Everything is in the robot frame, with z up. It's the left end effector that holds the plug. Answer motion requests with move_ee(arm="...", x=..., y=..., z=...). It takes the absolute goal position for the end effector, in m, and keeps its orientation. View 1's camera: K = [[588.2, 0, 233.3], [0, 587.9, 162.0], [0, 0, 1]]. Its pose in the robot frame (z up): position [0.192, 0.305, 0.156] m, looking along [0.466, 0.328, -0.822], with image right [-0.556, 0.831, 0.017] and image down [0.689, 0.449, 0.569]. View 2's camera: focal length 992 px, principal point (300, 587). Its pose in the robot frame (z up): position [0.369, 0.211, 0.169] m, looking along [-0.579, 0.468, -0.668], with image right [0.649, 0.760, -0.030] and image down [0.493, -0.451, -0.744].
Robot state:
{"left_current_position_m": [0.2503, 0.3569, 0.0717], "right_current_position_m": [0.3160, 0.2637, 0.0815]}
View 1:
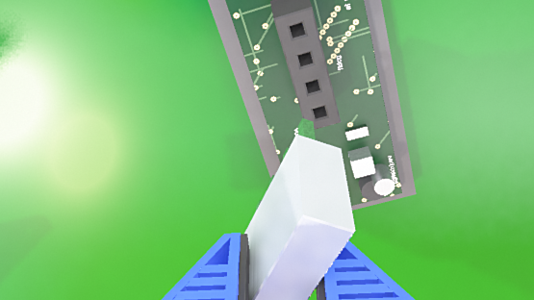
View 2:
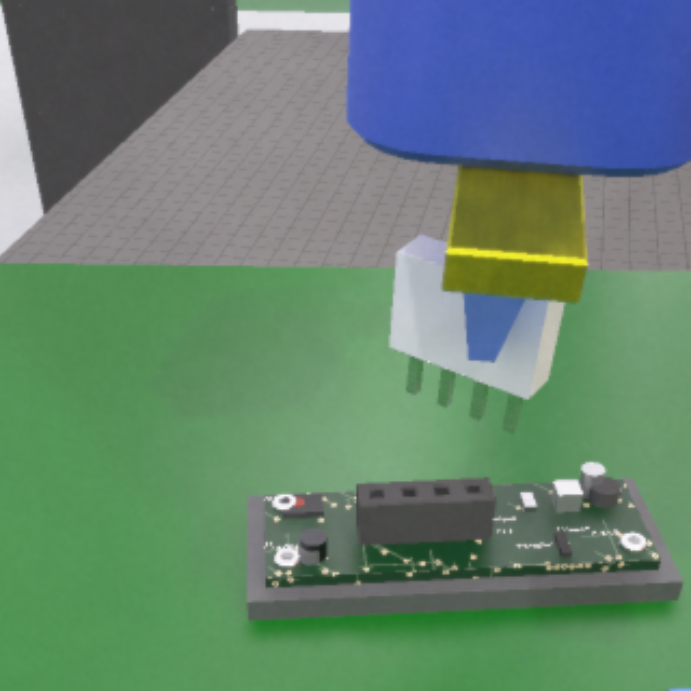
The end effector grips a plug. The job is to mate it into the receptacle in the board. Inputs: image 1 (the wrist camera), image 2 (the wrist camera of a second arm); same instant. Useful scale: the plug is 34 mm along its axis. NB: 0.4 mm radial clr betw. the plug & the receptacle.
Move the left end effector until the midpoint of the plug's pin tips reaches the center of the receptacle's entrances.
move_ee(arm="left", x=0.2390, y=0.3600, z=0.0420)

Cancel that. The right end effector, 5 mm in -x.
move_ee(arm="right", x=0.3110, y=0.2637, z=0.0815)
